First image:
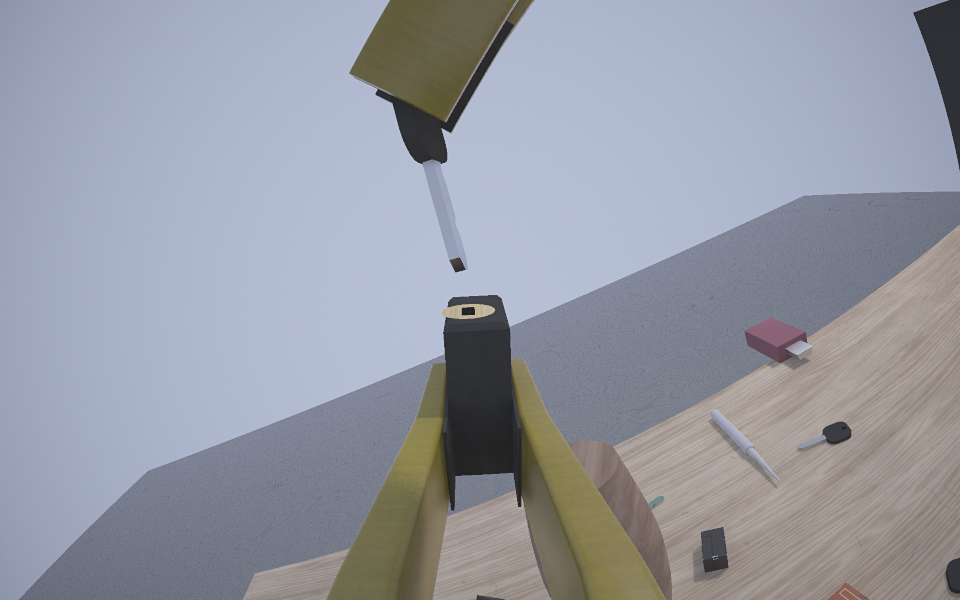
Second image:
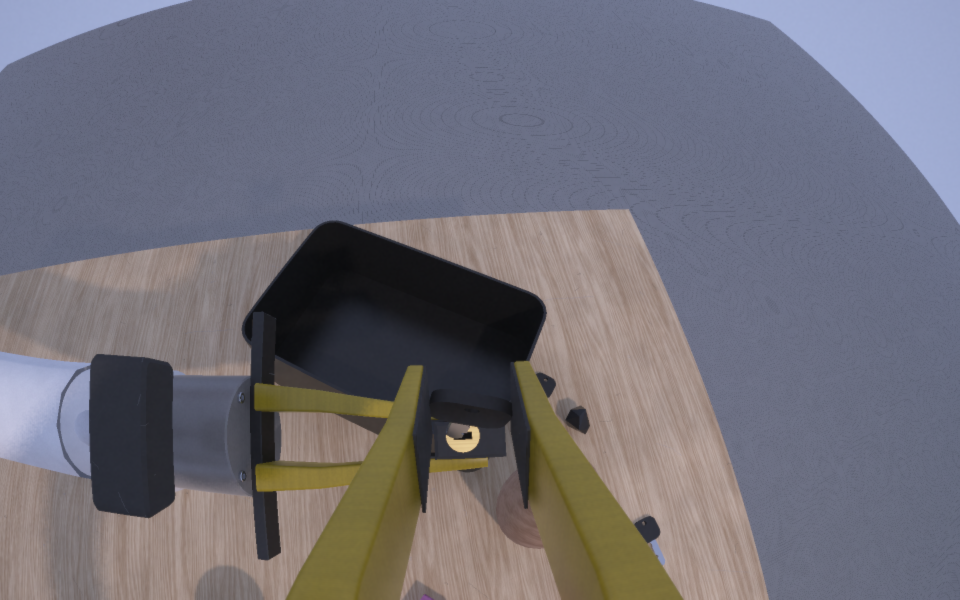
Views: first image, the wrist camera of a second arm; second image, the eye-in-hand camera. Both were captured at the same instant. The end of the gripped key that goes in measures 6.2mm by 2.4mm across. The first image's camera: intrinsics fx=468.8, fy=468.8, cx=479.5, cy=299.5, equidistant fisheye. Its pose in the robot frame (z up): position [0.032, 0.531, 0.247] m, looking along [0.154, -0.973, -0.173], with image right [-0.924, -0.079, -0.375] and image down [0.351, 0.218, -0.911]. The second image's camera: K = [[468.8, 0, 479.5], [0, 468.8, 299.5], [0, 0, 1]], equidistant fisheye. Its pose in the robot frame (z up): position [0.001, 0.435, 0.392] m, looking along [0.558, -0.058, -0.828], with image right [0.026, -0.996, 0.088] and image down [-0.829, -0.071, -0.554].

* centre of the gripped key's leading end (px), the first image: [461, 270]
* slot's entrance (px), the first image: [468, 311]
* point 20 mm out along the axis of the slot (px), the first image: [463, 223]
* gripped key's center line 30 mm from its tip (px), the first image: [425, 140]
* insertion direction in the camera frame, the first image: [0.05, 0.97, 0.25]
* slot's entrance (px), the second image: [462, 435]
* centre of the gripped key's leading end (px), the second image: [454, 434]
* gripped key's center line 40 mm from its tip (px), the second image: [471, 406]
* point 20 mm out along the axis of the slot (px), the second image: [463, 438]
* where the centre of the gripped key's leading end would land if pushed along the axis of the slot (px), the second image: [454, 433]
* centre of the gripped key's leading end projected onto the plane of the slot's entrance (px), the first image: [464, 315]
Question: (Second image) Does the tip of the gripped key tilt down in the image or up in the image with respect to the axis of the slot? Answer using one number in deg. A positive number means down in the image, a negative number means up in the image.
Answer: 13
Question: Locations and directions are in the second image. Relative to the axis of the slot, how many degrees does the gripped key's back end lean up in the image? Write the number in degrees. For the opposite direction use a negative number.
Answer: 13
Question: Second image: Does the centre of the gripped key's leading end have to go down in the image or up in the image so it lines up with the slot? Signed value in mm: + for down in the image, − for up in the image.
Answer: 0.7
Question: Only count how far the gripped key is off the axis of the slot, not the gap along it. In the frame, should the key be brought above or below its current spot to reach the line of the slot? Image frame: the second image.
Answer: Below
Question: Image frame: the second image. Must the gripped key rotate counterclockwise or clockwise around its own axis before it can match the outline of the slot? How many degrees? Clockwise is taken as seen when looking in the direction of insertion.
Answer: counterclockwise, 12°
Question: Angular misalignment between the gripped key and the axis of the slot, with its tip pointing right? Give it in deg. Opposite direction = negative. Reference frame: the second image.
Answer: -7
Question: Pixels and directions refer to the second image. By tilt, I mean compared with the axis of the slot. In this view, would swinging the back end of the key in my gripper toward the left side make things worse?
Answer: No
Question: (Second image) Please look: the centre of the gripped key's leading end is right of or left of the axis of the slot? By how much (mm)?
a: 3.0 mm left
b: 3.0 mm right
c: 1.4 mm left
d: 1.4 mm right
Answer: a
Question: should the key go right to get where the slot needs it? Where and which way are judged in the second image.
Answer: yes
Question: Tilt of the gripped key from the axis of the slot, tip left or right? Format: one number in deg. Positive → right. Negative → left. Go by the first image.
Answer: 12
